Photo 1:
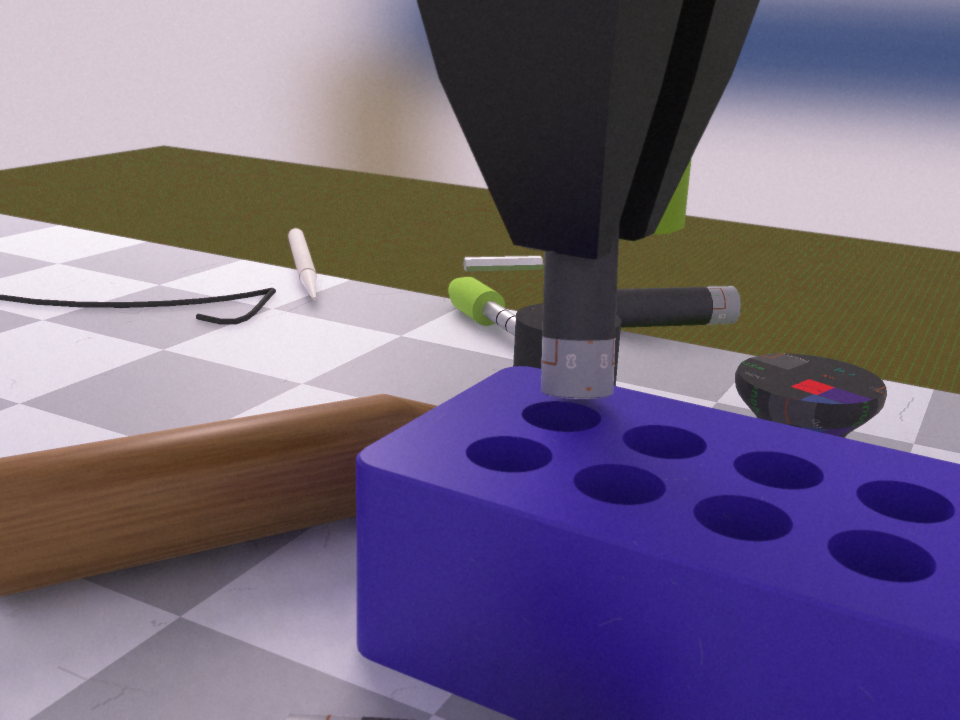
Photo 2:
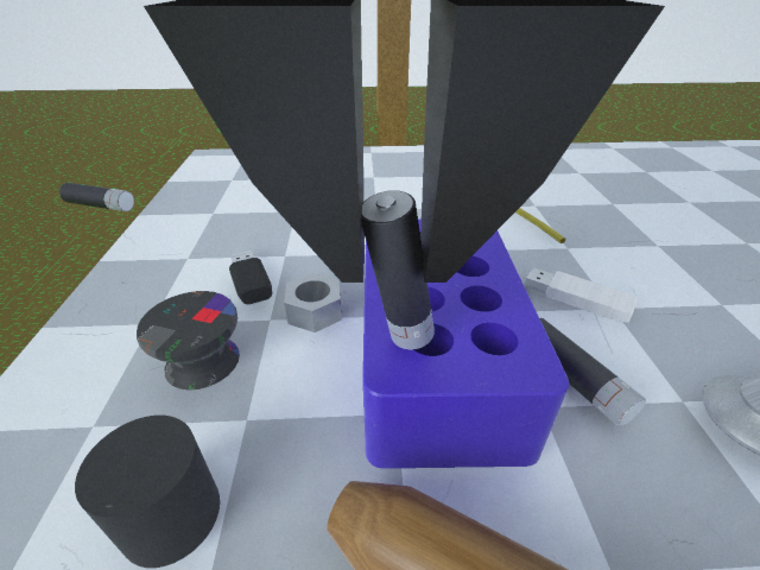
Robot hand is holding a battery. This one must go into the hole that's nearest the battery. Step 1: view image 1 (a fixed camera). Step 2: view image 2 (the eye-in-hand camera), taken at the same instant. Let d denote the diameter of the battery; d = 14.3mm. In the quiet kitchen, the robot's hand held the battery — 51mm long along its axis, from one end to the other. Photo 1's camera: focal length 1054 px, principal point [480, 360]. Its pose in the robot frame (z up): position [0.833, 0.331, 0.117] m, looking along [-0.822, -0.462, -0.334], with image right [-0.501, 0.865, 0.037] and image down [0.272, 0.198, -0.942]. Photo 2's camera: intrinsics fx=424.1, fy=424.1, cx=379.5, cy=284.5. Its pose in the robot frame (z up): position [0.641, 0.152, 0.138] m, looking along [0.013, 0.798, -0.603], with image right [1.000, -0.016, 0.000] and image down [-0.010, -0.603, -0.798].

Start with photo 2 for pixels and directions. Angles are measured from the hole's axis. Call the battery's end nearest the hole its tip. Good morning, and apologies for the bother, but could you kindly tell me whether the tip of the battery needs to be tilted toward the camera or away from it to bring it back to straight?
Toward
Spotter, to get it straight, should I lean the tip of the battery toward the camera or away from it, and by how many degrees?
Toward the camera, 9°
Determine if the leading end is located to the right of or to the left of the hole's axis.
Left
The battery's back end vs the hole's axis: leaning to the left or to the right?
Left
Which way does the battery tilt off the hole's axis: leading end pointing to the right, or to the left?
Right
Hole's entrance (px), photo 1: [561, 416]
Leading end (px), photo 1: [576, 393]
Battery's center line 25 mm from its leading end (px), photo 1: [580, 267]
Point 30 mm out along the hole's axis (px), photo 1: [571, 265]
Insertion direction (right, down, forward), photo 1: [-0.04, 0.94, 0.33]
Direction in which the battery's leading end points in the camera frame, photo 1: [-0.02, 0.99, 0.12]
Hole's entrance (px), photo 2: [430, 338]
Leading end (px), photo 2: [412, 332]
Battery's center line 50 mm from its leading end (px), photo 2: [386, 205]
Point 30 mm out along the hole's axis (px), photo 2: [437, 263]
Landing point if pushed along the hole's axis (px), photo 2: [412, 338]
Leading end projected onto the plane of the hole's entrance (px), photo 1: [575, 406]
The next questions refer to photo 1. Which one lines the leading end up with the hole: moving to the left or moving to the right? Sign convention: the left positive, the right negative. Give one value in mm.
2.7
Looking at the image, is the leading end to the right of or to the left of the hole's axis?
Right
